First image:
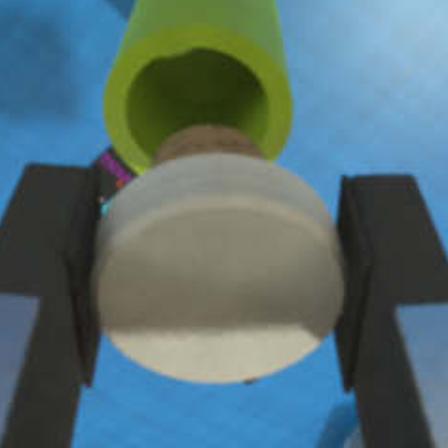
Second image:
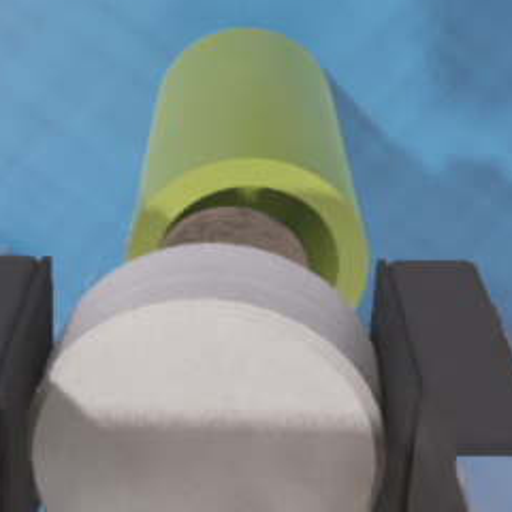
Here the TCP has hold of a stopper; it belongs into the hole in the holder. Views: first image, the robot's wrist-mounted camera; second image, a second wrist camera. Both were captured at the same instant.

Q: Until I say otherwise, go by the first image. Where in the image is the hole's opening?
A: (197, 114)
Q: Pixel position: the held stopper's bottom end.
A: (208, 176)
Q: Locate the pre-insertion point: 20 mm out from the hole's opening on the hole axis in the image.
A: (191, 180)
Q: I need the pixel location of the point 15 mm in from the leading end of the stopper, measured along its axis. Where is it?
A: (214, 235)
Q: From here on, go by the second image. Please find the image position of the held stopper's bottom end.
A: (231, 276)
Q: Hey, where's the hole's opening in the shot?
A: (247, 268)
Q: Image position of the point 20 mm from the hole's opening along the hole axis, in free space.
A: (249, 372)
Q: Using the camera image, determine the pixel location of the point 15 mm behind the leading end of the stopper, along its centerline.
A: (219, 359)
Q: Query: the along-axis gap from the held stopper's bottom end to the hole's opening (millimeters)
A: 10.1 mm
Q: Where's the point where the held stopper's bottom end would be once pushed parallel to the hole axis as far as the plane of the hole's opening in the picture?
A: (231, 230)
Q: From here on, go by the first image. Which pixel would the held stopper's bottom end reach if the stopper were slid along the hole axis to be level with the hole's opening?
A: (210, 143)
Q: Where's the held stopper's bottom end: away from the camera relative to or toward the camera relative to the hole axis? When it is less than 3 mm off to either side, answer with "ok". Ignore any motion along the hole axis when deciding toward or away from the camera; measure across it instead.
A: Away
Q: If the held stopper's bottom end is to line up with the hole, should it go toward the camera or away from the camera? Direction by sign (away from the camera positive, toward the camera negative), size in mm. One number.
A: -5.3
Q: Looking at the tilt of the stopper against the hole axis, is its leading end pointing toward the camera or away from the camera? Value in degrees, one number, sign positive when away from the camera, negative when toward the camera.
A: 0
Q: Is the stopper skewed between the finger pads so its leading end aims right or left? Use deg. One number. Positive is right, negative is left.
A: -4
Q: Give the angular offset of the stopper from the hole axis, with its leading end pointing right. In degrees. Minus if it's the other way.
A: -4
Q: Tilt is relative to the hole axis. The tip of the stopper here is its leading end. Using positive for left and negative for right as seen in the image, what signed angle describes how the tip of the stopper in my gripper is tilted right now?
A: 4°
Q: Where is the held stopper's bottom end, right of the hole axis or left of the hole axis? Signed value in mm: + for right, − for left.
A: 2.5
